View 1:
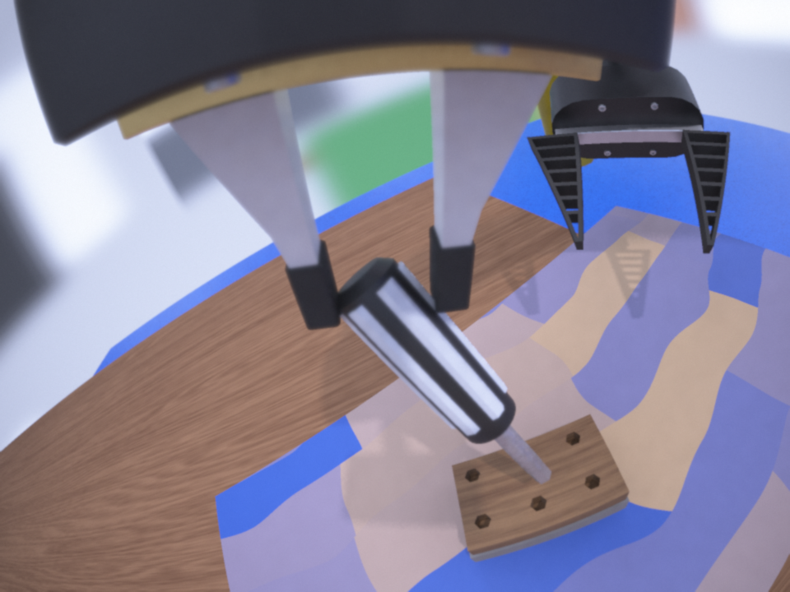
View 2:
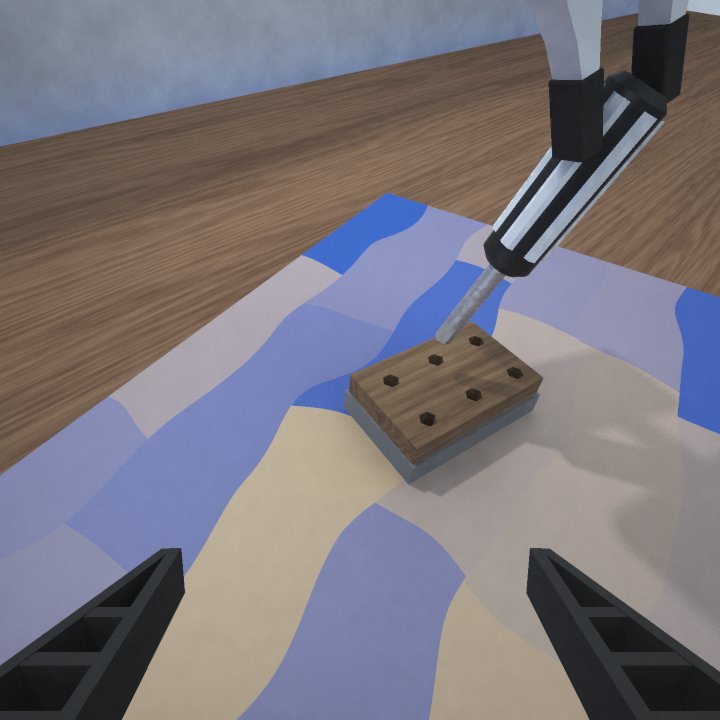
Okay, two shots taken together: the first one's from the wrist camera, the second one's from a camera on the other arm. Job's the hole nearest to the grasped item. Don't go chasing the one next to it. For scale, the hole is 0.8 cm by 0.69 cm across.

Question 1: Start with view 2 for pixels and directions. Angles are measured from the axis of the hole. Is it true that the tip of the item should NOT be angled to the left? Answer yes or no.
yes
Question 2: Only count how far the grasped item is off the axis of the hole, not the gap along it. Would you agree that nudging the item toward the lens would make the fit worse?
Yes
